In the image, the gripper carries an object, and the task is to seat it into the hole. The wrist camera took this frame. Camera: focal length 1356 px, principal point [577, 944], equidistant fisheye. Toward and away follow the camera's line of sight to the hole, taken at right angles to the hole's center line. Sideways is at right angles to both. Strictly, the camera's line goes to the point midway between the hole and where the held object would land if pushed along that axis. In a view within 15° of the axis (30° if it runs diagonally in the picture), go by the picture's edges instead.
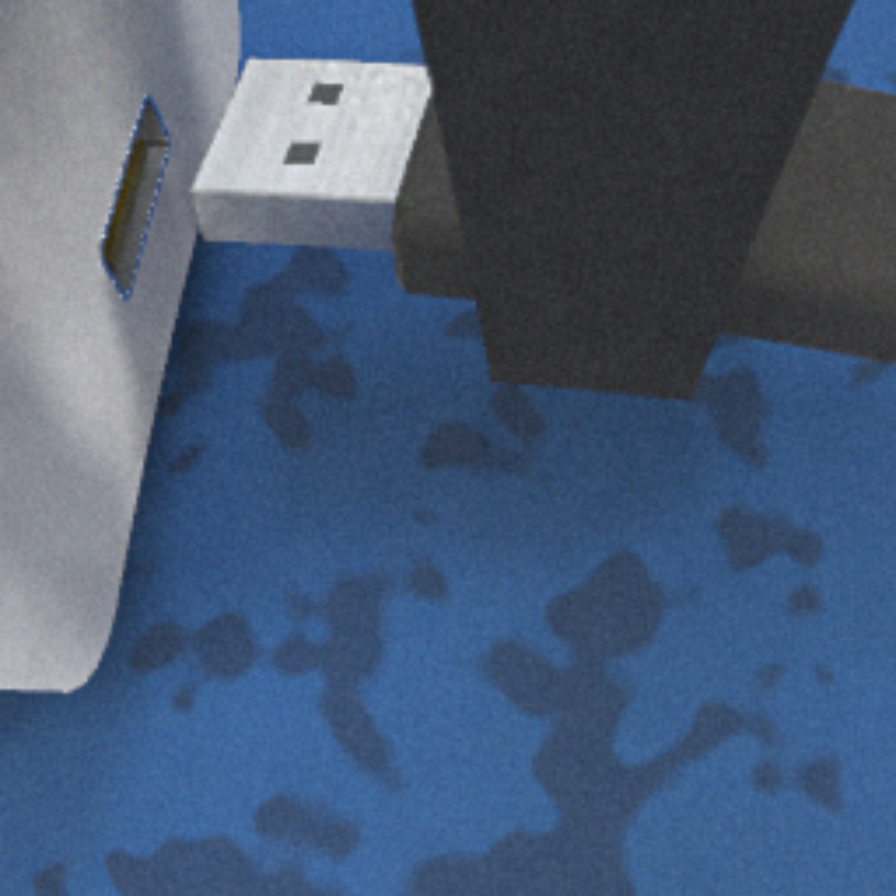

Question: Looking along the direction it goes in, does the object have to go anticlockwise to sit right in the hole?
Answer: Yes
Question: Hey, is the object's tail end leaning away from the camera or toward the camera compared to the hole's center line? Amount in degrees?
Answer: 0°
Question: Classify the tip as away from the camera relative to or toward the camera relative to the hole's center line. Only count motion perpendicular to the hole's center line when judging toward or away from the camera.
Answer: Toward
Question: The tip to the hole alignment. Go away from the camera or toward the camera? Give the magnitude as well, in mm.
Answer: 3.3 mm away
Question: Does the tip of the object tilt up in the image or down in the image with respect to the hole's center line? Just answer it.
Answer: Up
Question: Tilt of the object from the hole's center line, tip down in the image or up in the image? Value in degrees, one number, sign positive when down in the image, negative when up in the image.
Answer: -4
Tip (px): [225, 146]
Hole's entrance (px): [136, 195]
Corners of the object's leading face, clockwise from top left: [247, 56], [257, 108], [202, 243], [188, 190]
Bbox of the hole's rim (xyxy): [100, 97, 168, 296]
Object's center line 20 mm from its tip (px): [564, 170]
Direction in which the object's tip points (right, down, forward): [-0.99, -0.14, -0.01]
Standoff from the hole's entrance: 7.0 mm
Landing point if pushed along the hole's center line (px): [115, 153]
